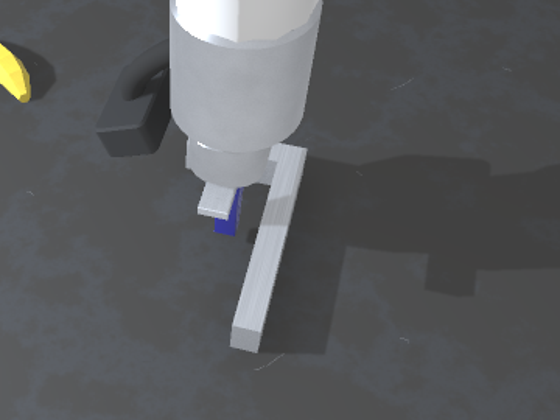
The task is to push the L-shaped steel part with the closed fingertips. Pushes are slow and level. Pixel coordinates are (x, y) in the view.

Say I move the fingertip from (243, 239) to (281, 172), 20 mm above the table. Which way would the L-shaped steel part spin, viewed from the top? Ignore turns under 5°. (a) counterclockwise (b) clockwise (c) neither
c

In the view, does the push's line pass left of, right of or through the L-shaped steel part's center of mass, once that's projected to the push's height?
Through it

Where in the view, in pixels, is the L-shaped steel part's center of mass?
(259, 215)
